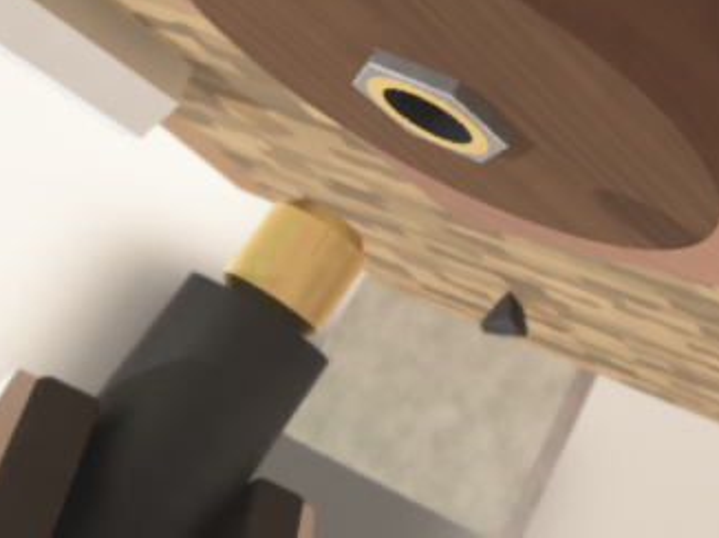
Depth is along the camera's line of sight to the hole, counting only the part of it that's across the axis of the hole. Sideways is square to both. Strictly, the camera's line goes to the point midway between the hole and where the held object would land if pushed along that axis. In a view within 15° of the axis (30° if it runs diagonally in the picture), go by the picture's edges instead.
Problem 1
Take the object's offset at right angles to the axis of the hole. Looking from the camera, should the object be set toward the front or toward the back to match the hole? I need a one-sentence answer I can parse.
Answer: It should be set toward the back.

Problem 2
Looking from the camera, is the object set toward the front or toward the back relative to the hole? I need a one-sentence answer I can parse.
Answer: It is set toward the front.

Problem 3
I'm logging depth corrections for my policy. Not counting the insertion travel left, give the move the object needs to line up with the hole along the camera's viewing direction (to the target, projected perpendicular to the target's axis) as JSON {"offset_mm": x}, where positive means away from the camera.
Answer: {"offset_mm": 5.2}

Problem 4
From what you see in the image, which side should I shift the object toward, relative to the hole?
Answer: The right

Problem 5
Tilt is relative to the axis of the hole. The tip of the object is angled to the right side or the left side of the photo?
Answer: It is angled to the right side.

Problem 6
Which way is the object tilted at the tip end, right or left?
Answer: Right
